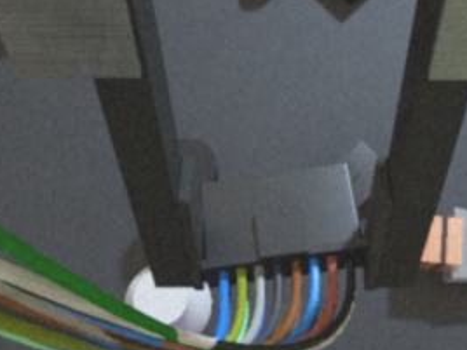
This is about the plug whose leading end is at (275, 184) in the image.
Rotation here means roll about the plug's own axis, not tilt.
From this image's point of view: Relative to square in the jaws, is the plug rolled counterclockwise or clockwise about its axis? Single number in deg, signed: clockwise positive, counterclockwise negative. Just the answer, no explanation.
-4
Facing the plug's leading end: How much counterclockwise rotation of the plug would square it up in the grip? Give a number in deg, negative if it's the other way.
4
